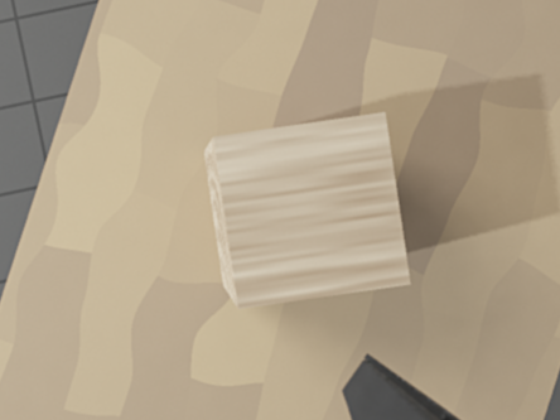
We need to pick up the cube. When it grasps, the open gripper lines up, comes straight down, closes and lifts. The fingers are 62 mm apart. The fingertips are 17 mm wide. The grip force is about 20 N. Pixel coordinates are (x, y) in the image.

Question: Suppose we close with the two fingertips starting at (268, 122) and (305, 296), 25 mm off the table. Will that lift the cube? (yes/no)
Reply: yes
